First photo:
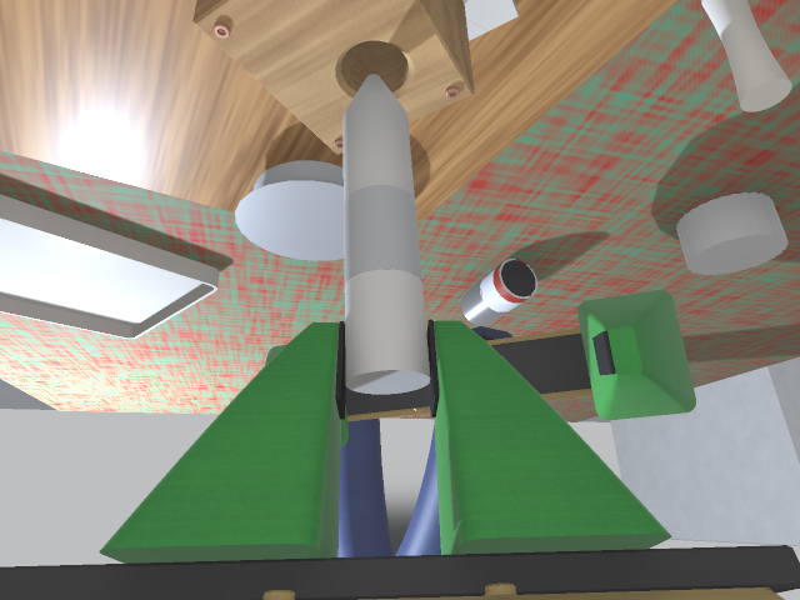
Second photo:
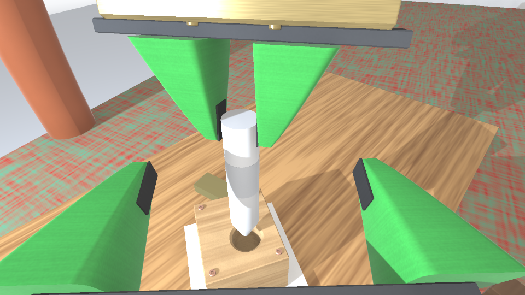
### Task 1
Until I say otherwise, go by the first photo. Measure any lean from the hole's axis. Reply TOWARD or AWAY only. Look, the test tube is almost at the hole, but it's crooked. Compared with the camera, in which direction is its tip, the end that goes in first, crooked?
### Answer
AWAY
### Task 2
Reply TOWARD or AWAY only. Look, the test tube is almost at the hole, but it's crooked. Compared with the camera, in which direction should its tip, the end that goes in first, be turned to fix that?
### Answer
TOWARD
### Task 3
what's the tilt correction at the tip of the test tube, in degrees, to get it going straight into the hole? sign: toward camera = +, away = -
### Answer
+2.2°
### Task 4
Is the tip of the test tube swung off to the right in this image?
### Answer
No.
